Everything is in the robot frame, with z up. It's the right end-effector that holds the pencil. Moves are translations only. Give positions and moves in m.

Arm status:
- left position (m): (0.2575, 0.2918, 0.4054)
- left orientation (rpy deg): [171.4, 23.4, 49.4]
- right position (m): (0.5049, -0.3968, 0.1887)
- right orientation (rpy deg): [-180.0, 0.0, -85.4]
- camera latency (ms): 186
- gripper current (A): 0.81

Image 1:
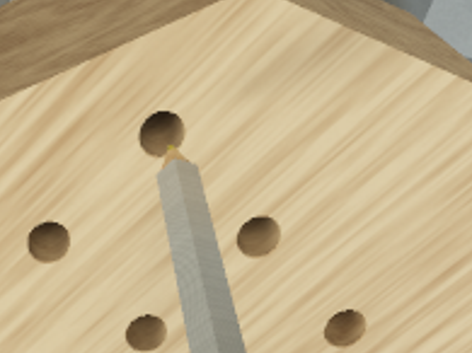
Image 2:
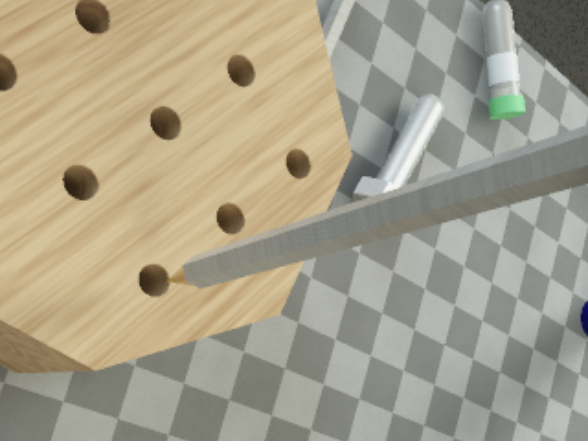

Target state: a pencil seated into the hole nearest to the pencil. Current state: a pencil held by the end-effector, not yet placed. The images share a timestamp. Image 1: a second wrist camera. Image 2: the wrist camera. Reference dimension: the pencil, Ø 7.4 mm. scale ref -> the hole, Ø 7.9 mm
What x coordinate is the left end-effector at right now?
0.2575
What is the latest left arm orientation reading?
[171.4, 23.4, 49.4]
